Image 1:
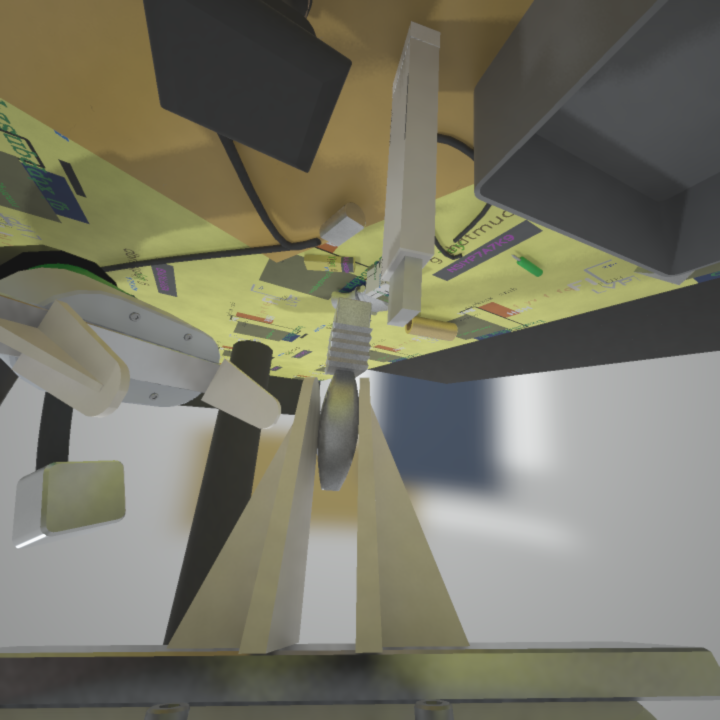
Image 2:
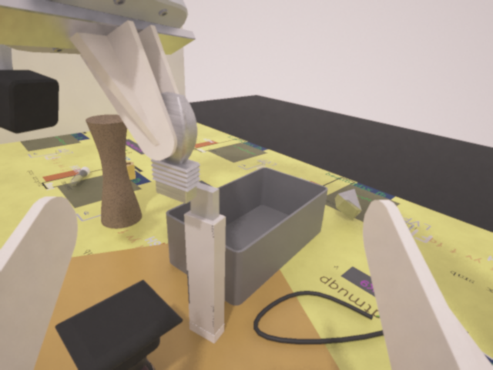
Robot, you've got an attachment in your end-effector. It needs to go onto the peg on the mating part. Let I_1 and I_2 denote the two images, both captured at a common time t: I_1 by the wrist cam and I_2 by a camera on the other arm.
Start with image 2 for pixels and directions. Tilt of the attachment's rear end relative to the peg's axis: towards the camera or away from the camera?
towards
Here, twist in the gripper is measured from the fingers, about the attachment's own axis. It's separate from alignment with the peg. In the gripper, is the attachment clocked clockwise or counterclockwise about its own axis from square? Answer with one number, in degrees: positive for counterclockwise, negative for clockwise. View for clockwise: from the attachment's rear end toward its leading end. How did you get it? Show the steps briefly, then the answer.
Across its leading end, its midline runs from (161, 189) to (191, 200)
Square in the fingers, that would run from (160, 190) to (193, 198)
So it's rolled about 9° clockwise
So: -9
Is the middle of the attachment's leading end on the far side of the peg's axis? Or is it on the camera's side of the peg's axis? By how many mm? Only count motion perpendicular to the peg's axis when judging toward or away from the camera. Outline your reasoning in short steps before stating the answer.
Image 2: leading end at (176, 194), peg at (204, 187)
Image 1: leading end at (351, 310), peg at (402, 318)
Let g be the gap along the axis, d the offset away from image 2's camera, and s the offset to the right in image 2
s ≈ -17.0 mm
In image 2 it looks -4.0 mm out along the axis: 0.9 g + 0.44 d + 0.02 s = -4.0
In image 1 it looks -17.9 mm across the axis (right is positive): 0.93 d + 0.37 s = -17.9
Solving: g = 2.0 mm, d = -12.5 mm
So: 12.5 mm to the camera's side
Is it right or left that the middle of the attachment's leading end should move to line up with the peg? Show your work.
Leading end at (176, 194), peg at (204, 187)
Gap along the axis ≈ 2.0 mm
Pushed straight on, it lands at (176, 197)
Its miss has a component of 28.0 px left
Scale that way ≈ 1.65 px/mm
Offset = 28.0 / 1.65 = 17.0 mm
So: right
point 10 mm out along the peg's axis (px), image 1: (401, 343)
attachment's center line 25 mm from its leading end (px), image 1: (342, 381)
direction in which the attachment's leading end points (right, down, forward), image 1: [0.11, -0.98, 0.16]
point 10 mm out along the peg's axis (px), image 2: (204, 172)
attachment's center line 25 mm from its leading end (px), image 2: (175, 155)
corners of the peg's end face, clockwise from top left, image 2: (189, 185), (196, 181), (219, 188), (212, 192)
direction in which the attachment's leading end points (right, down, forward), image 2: [-0.08, 0.88, 0.47]
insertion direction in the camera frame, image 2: [-0.05, 0.90, 0.42]
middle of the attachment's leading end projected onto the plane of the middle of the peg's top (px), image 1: (351, 305)
